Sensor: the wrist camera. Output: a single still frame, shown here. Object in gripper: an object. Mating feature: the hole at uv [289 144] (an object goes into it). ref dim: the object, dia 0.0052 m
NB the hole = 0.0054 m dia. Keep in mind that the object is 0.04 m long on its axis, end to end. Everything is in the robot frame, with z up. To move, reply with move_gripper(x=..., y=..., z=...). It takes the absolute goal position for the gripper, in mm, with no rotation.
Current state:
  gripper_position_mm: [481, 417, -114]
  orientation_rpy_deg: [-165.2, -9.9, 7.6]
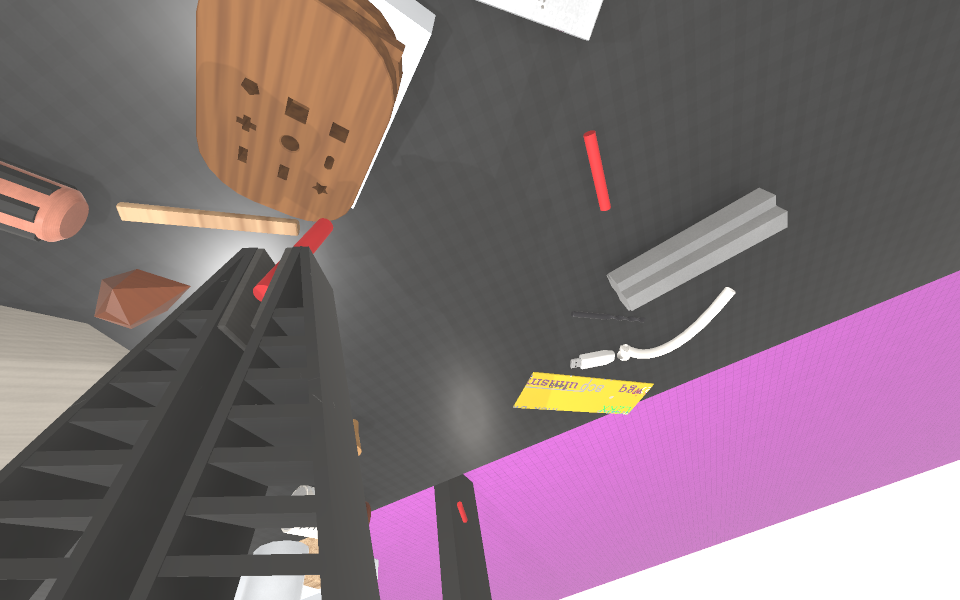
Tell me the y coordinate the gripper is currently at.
417 mm
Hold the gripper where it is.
move_gripper(x=481, y=417, z=-114)
